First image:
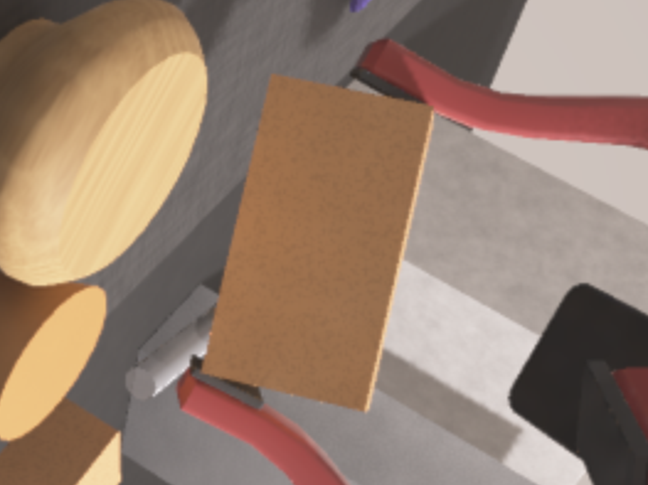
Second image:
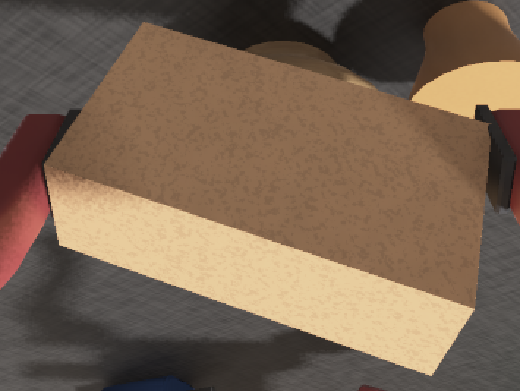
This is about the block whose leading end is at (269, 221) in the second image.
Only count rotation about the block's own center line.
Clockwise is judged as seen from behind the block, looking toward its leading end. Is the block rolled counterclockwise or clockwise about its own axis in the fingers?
clockwise
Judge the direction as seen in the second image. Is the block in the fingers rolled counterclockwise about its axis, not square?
no
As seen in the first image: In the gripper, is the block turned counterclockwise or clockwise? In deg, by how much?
counterclockwise, 17 deg
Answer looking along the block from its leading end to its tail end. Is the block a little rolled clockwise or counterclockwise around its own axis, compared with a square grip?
counterclockwise
